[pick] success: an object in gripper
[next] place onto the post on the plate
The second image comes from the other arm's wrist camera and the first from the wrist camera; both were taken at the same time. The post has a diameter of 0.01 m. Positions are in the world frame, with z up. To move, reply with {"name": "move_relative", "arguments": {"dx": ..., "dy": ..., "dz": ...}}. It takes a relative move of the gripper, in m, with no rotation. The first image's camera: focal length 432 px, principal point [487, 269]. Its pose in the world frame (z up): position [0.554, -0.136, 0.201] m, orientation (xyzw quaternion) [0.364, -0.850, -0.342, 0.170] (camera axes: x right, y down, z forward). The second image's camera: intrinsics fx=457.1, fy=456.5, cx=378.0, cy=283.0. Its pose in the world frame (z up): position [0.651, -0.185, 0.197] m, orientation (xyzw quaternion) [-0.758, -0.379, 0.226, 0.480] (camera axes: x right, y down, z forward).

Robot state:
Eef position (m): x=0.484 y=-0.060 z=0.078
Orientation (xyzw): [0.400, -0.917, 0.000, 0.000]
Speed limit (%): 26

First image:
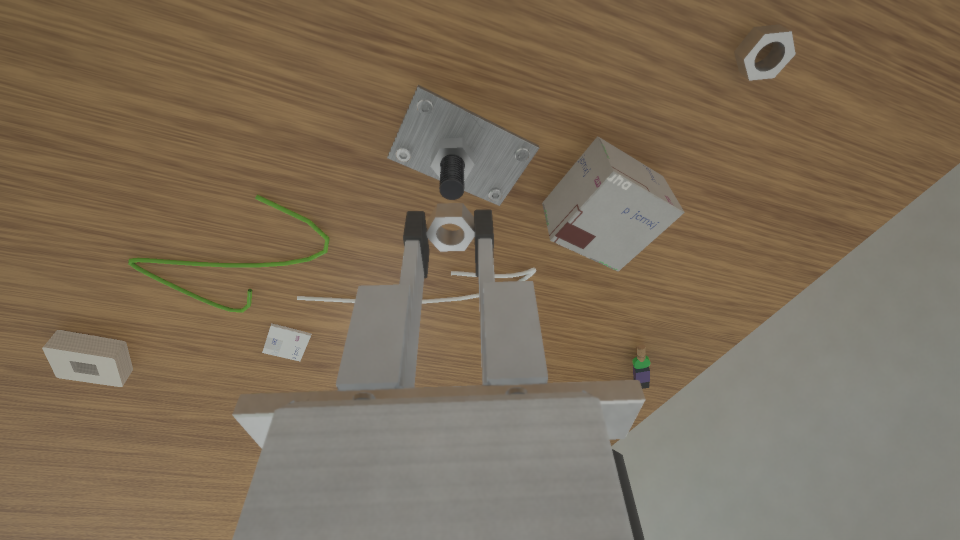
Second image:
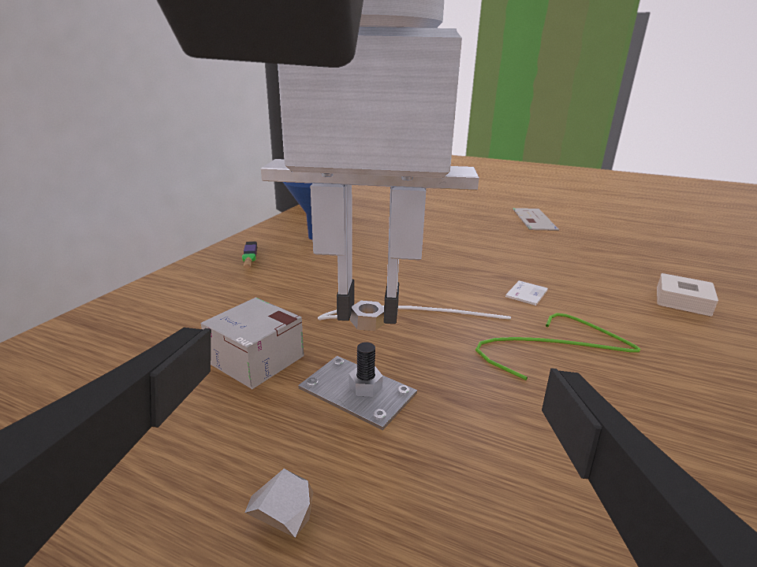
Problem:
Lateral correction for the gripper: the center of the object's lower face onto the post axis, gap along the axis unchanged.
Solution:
{"name": "move_relative", "arguments": {"dx": 0.004, "dy": -0.004, "dz": 0.000}}
